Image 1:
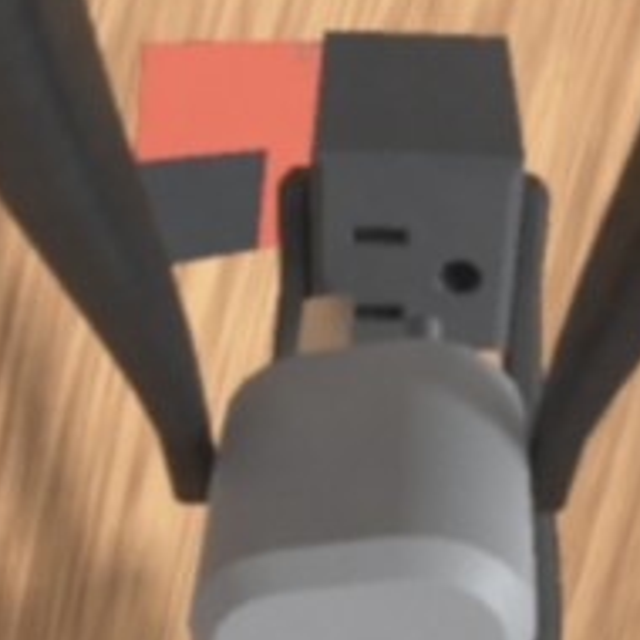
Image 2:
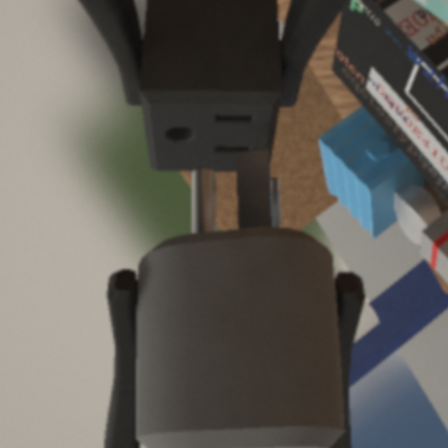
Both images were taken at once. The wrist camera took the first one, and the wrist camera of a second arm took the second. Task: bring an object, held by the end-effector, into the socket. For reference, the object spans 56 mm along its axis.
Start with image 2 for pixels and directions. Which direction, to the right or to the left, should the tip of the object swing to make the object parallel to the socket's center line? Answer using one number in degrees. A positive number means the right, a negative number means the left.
+1

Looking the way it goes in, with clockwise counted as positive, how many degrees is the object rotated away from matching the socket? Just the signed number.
-13

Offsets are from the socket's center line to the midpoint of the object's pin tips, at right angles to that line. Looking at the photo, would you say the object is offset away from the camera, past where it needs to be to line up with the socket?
No

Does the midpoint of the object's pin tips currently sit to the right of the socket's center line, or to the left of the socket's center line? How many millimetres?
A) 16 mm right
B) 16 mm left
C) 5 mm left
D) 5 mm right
D

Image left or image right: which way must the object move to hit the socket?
Image left
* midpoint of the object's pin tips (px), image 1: (378, 332)
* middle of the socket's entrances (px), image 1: (415, 277)
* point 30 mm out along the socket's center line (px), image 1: (417, 419)
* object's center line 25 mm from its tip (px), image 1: (370, 456)
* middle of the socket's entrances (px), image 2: (208, 135)
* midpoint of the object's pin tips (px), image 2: (232, 168)
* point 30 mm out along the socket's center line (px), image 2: (206, 271)
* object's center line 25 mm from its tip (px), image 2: (235, 288)
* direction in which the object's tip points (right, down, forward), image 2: [-0.02, -0.92, 0.39]
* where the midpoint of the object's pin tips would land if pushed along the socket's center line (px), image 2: (232, 128)
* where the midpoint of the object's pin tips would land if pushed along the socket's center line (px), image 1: (379, 292)

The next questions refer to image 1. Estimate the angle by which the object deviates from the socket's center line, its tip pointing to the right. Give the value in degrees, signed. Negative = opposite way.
+1

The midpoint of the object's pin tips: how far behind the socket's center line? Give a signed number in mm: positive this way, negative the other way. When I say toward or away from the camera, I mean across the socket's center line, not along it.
+3

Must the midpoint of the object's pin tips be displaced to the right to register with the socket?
yes

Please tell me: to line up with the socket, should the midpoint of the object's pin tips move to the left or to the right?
right
